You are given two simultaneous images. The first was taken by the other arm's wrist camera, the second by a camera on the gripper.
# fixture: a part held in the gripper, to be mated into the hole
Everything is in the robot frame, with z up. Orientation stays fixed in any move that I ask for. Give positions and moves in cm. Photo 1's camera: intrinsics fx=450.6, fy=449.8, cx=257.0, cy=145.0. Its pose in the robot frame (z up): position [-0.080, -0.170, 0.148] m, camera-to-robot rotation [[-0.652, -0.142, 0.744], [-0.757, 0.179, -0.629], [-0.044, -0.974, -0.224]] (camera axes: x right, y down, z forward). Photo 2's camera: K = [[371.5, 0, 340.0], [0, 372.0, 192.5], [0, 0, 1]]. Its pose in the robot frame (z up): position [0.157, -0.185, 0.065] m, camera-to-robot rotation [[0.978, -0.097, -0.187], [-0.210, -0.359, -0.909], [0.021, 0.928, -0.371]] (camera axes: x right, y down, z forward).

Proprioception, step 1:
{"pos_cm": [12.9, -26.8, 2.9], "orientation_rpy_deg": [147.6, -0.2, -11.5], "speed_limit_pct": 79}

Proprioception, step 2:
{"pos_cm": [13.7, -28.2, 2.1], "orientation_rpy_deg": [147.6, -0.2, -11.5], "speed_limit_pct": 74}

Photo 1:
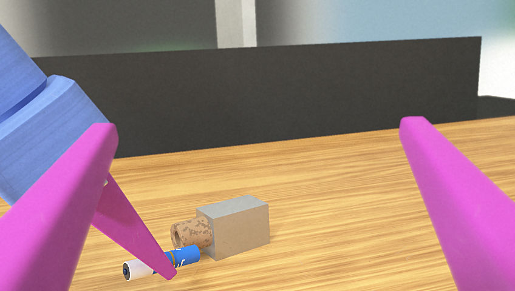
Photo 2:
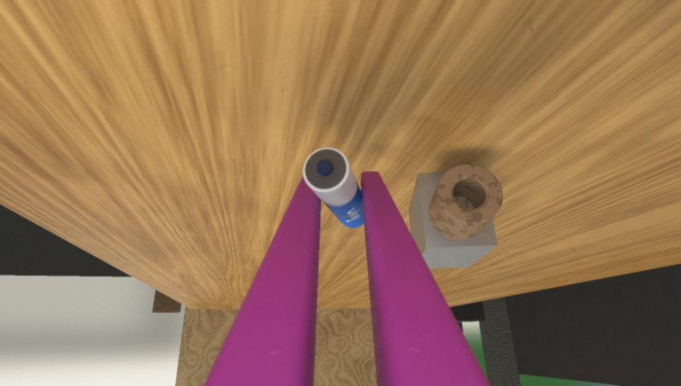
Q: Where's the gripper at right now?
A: [13.7, -28.2, 2.1]

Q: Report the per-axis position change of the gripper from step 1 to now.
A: [0.8, -1.4, -0.8]

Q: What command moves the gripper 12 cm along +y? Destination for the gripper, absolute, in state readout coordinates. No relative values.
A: [13.7, -16.2, 2.1]
